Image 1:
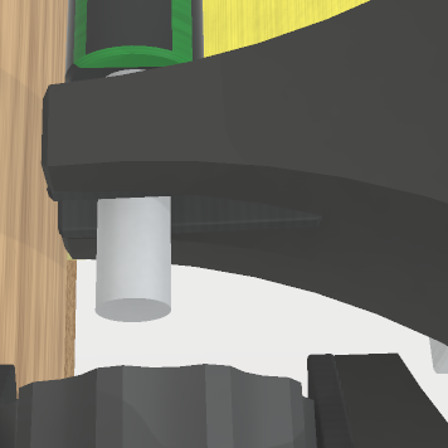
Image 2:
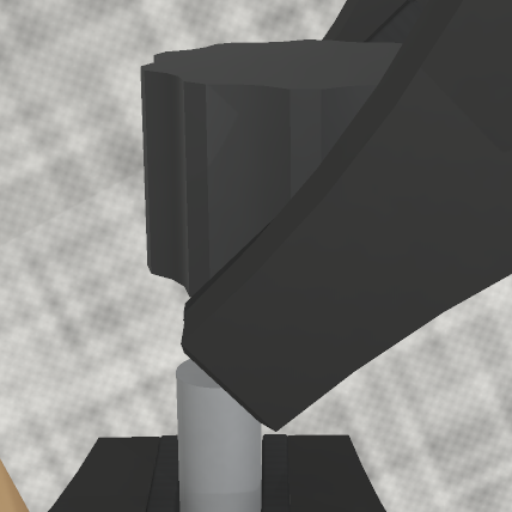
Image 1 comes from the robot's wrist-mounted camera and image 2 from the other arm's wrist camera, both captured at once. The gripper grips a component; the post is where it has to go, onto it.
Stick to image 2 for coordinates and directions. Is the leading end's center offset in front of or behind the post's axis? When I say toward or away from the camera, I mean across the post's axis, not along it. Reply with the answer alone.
in front
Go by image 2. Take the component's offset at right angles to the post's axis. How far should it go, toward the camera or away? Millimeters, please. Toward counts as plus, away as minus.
-2.8 mm
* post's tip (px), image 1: (133, 310)
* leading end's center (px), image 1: (159, 406)
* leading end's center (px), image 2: (311, 255)
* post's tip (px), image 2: (218, 370)
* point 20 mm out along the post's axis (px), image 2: (213, 144)
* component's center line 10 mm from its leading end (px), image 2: (311, 135)
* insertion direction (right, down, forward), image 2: [0.00, 0.97, 0.23]
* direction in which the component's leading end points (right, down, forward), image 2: [0.00, 0.97, 0.23]
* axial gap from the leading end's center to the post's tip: 1.12 cm
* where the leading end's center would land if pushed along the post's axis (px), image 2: (311, 382)
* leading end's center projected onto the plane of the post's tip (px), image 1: (158, 281)
